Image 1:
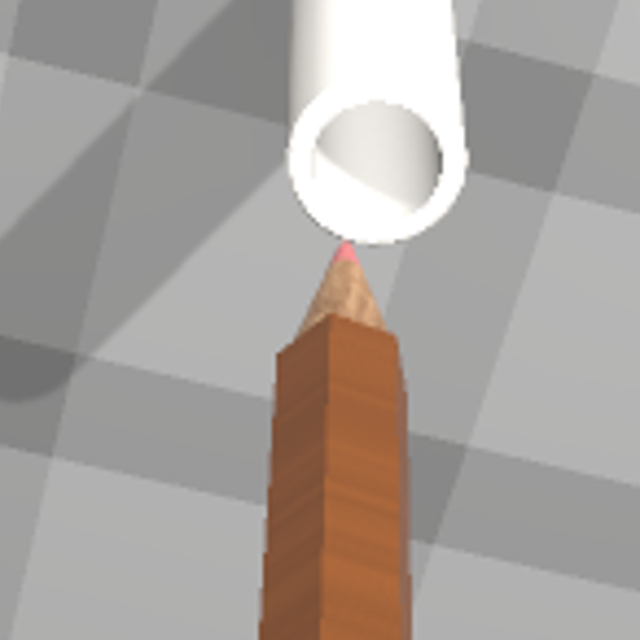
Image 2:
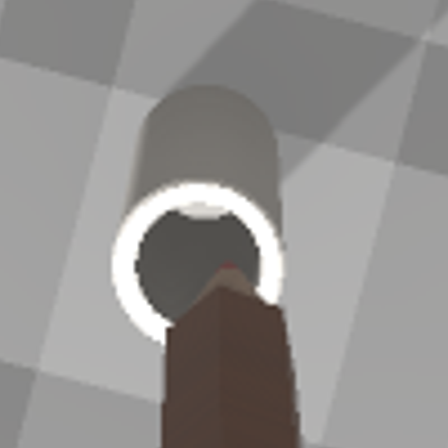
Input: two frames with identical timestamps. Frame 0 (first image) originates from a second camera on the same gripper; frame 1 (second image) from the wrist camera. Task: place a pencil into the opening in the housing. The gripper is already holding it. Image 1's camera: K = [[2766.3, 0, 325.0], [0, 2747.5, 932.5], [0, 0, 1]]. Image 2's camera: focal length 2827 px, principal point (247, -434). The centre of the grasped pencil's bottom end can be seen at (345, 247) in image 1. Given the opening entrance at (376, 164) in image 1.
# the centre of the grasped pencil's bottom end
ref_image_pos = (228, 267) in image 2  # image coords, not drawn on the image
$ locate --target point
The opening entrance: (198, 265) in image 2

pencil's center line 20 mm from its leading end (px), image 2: (230, 339)
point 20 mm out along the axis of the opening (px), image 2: (194, 327)
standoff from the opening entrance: 11 mm
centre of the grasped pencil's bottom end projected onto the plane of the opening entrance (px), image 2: (229, 236)
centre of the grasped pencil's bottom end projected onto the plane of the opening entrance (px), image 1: (344, 192)
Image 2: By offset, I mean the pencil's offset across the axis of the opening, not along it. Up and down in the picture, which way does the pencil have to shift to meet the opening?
Down
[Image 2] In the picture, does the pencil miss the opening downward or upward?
It misses upward in the picture.
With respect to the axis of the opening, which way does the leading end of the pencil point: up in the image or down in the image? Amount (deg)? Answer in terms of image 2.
2° up
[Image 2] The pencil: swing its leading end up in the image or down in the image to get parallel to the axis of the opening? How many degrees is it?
2° down
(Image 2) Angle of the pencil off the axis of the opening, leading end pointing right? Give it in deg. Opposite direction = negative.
-1
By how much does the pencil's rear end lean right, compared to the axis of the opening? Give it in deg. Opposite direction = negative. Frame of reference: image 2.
1
